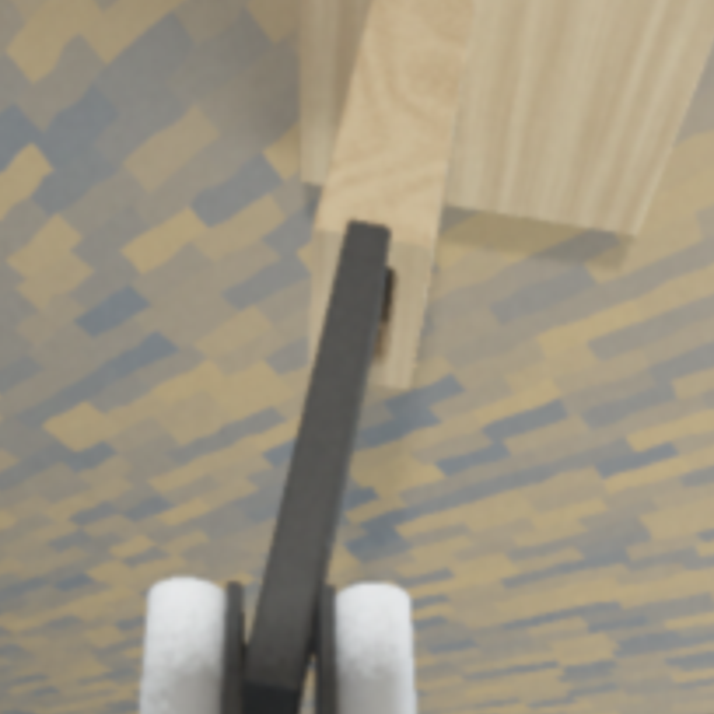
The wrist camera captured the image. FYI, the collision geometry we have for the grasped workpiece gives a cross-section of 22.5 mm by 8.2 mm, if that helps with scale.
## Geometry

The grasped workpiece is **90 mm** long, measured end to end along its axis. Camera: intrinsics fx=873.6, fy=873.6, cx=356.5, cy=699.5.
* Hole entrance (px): [365, 316]
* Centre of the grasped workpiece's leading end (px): [364, 274]
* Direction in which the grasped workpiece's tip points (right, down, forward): [0.16, -0.91, 0.39]
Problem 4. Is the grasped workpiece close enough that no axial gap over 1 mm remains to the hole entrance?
No
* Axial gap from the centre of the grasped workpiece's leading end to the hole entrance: 6.5 mm
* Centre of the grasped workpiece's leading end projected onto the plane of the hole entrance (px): [369, 249]
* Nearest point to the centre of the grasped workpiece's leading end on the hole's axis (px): [360, 339]
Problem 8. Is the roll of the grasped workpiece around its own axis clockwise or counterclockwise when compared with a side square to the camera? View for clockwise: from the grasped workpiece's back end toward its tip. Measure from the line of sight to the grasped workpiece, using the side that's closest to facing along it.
Counterclockwise
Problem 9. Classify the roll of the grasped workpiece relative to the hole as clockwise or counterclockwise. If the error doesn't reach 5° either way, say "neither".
neither
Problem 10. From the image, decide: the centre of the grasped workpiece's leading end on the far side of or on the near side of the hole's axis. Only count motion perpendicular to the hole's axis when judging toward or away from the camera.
Near side
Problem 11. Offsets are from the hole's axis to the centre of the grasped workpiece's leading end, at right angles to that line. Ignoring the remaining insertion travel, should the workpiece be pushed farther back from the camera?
Yes.
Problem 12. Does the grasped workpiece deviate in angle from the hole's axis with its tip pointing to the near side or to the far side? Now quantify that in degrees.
Near side, 0.2°
